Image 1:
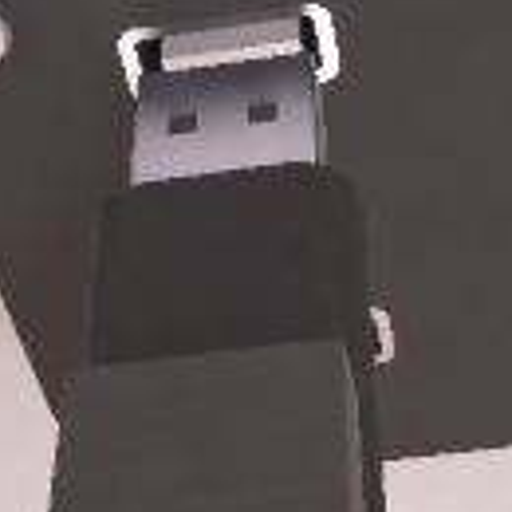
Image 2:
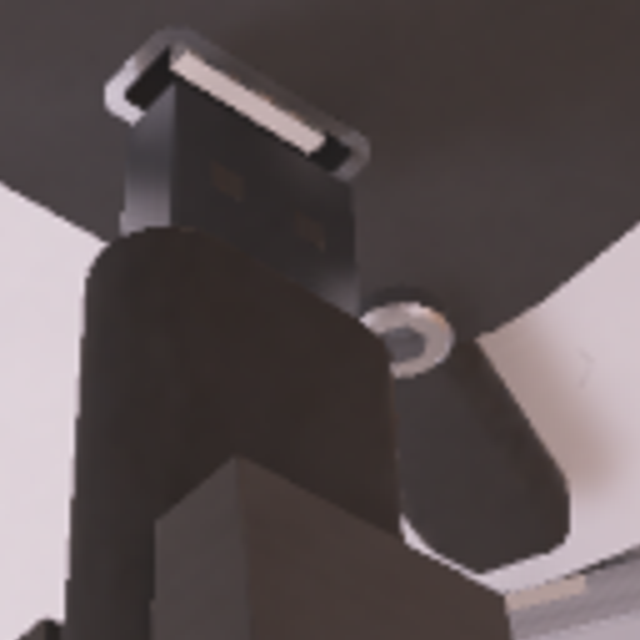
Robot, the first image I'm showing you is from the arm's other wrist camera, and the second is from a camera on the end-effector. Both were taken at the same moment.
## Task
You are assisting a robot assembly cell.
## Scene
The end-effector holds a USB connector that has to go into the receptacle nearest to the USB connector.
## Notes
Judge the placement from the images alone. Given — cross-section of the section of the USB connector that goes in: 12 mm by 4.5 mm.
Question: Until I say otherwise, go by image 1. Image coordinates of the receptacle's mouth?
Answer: [229, 55]

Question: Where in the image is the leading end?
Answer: [229, 85]

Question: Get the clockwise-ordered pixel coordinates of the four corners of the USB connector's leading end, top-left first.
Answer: [135, 73], [312, 47], [323, 97], [150, 122]

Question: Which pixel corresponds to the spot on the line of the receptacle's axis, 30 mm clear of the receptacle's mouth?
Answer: [228, 401]

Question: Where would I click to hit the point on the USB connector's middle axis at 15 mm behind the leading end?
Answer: [229, 247]

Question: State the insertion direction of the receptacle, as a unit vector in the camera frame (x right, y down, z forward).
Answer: [0.00, -0.74, 0.67]

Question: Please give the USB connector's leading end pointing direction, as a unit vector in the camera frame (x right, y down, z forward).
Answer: [0.00, -0.74, 0.68]

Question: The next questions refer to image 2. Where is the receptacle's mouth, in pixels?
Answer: [239, 123]

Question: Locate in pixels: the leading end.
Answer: [241, 157]

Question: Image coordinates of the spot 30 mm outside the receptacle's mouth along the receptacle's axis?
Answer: [243, 560]

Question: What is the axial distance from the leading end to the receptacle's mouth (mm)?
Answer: 2.9

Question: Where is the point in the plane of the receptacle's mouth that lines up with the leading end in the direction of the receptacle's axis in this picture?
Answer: [241, 121]

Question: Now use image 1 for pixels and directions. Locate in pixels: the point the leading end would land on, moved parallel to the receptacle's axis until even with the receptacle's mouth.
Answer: [229, 57]

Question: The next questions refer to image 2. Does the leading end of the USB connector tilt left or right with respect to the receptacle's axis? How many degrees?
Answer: 0°

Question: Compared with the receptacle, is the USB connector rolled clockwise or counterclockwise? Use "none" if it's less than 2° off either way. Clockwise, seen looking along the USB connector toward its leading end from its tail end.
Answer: none
